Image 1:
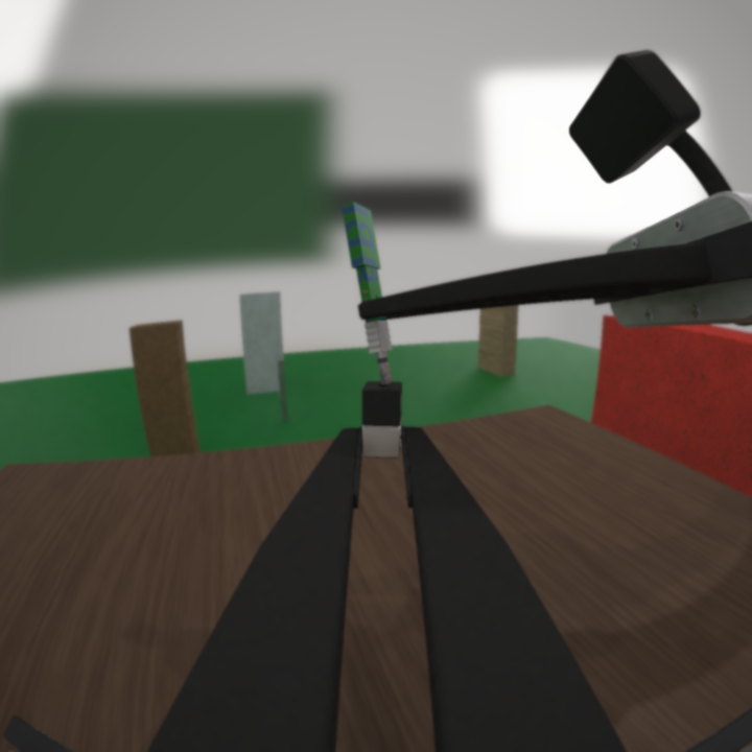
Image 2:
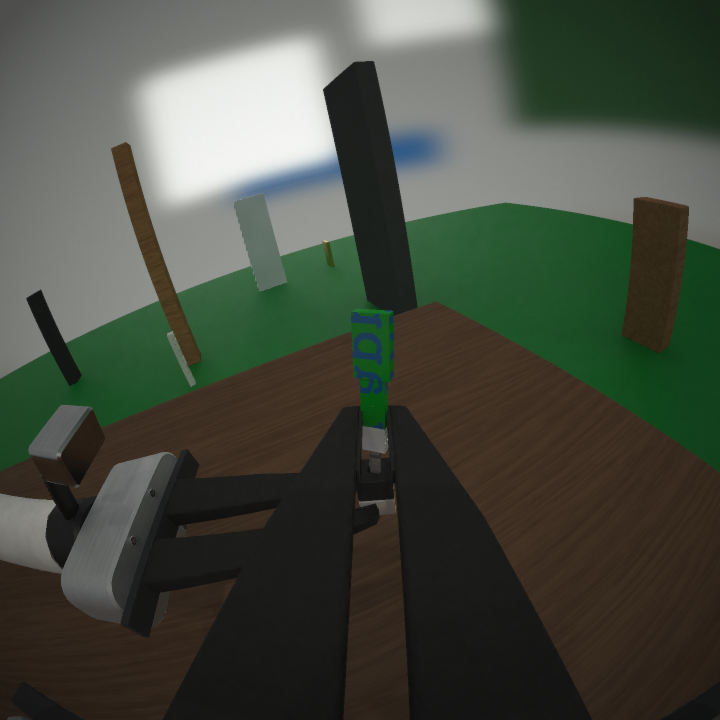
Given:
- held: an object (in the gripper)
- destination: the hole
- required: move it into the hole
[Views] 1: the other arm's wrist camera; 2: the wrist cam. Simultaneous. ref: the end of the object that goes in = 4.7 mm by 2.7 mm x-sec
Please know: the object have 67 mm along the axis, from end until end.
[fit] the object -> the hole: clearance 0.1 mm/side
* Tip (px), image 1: (386, 383)
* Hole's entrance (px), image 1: (382, 385)
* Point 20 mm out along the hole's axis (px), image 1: (382, 329)
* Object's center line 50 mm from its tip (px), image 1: (363, 249)
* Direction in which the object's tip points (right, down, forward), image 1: [0.17, 0.98, 0.07]
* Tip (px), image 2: (375, 471)
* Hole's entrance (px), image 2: (373, 469)
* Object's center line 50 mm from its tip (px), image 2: (373, 357)
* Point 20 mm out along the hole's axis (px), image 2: (367, 435)
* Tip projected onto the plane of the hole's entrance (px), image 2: (375, 471)
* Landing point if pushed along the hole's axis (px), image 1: (386, 384)

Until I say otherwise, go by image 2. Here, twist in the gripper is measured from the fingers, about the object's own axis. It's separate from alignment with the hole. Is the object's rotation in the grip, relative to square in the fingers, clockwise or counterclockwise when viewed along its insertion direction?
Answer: Clockwise

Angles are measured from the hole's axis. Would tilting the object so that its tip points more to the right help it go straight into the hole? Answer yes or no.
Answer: yes

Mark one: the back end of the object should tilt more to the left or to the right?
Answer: left

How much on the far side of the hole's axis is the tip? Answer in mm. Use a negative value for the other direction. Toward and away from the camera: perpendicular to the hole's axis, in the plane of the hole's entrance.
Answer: -1.4

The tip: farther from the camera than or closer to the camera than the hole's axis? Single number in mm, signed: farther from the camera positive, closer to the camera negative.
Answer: -1.4

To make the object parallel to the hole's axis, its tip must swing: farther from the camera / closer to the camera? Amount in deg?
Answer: Farther, 9°

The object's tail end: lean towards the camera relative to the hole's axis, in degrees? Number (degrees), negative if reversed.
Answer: -9

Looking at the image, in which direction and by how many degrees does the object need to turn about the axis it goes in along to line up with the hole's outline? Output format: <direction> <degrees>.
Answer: counterclockwise 21

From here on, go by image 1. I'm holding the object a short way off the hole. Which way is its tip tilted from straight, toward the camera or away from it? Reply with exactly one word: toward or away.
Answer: toward
